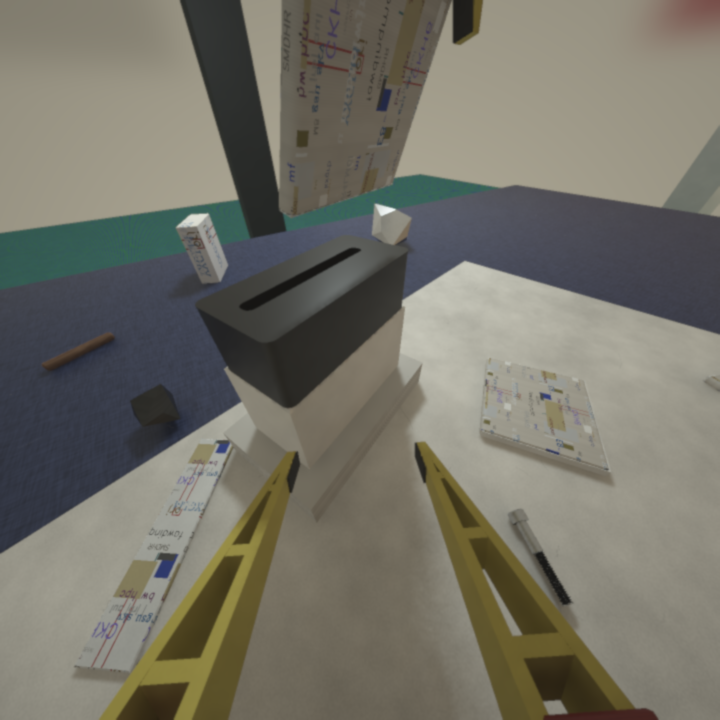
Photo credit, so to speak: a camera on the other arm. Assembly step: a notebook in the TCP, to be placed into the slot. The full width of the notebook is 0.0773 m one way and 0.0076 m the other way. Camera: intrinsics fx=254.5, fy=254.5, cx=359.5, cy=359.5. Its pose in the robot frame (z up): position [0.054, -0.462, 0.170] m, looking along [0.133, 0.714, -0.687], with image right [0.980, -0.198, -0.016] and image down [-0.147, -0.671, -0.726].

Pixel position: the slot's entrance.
x=310, y=273
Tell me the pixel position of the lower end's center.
x=346, y=195
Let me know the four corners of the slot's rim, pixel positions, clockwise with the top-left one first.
x=236, y=305, x=351, y=246, x=363, y=249, x=249, y=312
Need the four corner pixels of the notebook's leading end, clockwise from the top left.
x=279, y=210, x=382, y=179, x=391, y=184, x=291, y=217
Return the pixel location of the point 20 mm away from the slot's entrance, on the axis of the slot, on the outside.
x=303, y=228
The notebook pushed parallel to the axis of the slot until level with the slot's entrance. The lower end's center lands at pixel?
x=349, y=259
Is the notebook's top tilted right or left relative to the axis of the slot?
right
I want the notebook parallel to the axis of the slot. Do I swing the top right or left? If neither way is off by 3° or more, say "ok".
left
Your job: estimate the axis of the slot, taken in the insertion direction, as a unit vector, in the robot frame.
[0.00, 0.00, -1.00]
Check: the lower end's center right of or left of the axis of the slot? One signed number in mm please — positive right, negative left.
20.0
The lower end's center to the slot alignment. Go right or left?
left
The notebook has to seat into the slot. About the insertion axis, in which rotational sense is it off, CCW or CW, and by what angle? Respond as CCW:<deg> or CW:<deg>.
CCW:2.0
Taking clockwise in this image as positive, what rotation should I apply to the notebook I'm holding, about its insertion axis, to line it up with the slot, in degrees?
+2.0°
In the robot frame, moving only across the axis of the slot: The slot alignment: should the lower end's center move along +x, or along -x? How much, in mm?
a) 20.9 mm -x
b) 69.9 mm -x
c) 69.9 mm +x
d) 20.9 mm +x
a
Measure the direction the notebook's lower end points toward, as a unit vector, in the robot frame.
[-0.24, 0.22, -0.95]
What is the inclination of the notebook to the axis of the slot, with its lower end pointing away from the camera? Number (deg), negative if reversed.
12.2
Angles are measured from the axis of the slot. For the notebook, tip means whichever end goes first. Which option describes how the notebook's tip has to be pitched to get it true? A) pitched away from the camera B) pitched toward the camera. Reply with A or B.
B
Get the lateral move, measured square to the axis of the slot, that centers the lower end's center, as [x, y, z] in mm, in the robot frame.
[-20.9, -11.5, 0.0]
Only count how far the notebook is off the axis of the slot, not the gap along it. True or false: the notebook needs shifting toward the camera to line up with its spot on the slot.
True
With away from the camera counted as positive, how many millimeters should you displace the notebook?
-13.0 mm
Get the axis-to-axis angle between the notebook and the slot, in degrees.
19.0°
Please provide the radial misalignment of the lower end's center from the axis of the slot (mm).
23.8 mm
